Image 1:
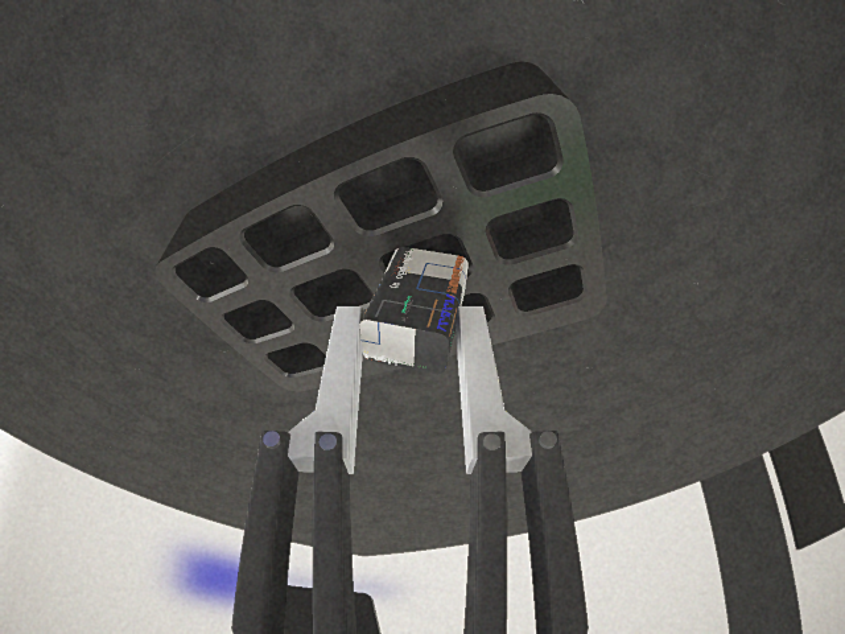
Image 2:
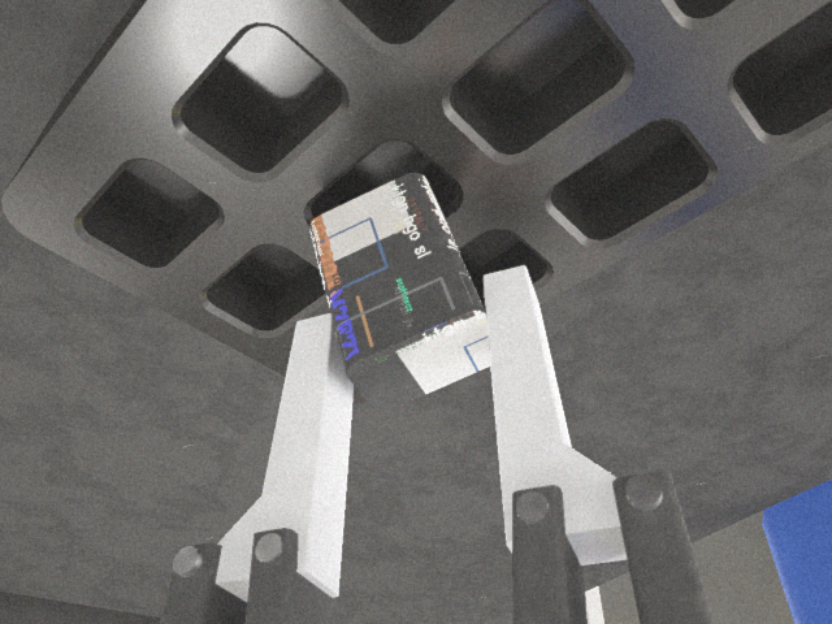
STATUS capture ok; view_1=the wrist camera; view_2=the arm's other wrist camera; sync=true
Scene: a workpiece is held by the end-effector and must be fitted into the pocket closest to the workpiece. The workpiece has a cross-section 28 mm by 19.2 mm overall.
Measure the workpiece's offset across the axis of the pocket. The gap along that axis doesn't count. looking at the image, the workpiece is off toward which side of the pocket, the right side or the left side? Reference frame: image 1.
the right side
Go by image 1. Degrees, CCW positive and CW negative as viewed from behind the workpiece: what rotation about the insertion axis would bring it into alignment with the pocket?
23.8°
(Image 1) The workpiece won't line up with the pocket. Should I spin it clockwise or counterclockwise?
Spin it 23.8° counterclockwise.
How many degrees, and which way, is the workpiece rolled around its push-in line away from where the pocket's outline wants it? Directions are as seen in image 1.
23.8° clockwise.
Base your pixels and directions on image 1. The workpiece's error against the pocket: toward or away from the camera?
Toward
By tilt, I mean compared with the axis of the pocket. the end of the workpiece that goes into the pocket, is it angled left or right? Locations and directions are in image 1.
right
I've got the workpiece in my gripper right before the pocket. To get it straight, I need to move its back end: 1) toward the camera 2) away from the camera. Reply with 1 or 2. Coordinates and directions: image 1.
2
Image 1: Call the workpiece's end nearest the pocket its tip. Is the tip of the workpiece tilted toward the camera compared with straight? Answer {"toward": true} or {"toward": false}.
{"toward": false}
